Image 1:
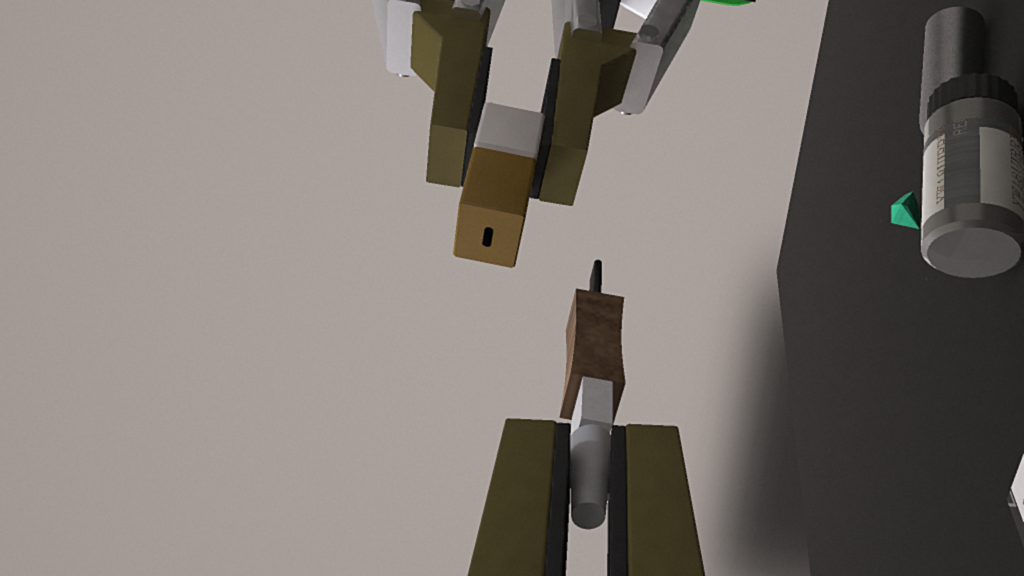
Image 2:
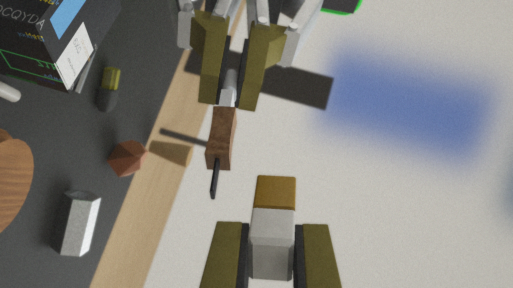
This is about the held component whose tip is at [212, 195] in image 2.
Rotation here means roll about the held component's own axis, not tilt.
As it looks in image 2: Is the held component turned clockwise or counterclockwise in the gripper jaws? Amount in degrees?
Counterclockwise, 10°
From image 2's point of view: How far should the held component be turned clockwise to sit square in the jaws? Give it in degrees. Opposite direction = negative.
+10
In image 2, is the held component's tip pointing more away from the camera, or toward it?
Toward
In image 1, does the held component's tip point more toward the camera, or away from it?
Away
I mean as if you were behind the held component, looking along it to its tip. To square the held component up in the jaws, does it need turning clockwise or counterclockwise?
Counterclockwise
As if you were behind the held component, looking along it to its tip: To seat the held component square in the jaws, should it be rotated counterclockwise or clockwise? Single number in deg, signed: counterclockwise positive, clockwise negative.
+10
